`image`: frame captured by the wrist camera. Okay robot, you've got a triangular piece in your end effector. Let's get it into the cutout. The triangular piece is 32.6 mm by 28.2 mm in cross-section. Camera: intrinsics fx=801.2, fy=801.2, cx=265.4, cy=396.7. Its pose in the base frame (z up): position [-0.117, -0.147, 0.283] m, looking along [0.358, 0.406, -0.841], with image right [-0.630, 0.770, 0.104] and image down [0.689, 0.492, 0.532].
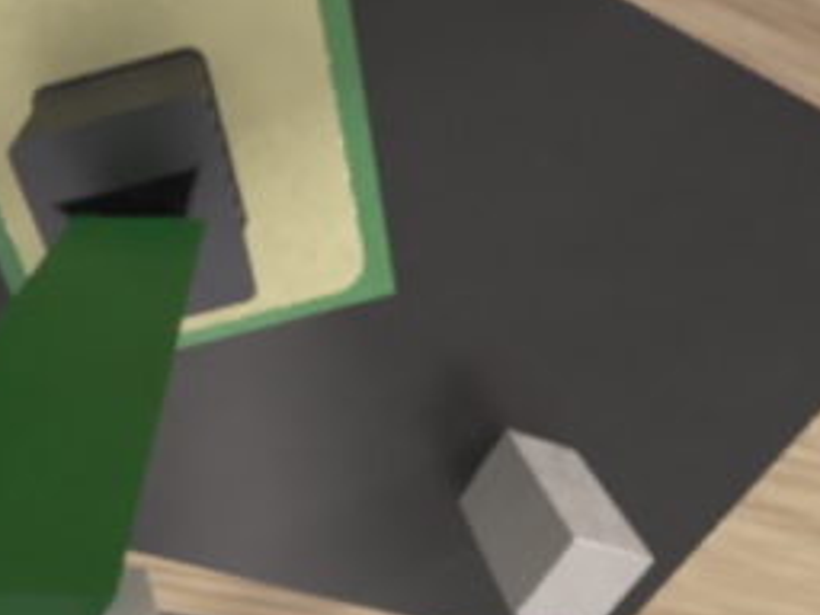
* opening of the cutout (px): (140,227)
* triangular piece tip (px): (142,254)
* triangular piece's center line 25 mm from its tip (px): (126,293)
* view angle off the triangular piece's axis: 21.6°
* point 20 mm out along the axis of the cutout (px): (137,256)
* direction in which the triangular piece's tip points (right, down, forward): [0.01, -0.50, 0.87]
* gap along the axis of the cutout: 17.1 mm
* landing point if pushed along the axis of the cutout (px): (144,230)
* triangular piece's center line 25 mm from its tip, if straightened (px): (139,298)
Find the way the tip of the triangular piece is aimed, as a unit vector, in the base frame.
[-0.04, 0.12, -0.99]
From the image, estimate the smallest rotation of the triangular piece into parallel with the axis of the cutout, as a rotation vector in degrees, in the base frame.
[-7, -2, 0]
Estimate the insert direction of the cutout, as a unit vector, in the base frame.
[0.00, 0.00, -1.00]
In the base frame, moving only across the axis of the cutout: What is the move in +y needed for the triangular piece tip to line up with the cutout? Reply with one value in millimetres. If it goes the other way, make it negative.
-1.2
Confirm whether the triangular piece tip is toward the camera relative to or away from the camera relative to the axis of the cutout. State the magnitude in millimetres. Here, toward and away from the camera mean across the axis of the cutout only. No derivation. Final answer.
away, 0.6 mm
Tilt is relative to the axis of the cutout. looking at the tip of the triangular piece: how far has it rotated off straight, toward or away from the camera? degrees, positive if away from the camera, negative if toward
+1.6°
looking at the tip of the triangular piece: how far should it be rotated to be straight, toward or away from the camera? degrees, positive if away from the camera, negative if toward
-1.6°
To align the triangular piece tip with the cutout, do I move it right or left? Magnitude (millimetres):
left, 1.1 mm
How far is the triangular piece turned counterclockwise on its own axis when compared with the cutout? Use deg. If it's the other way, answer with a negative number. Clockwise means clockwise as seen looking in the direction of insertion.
-14.3
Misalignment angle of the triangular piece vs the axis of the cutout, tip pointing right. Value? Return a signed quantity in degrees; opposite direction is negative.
6.8
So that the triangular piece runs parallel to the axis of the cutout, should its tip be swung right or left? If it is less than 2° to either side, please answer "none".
left
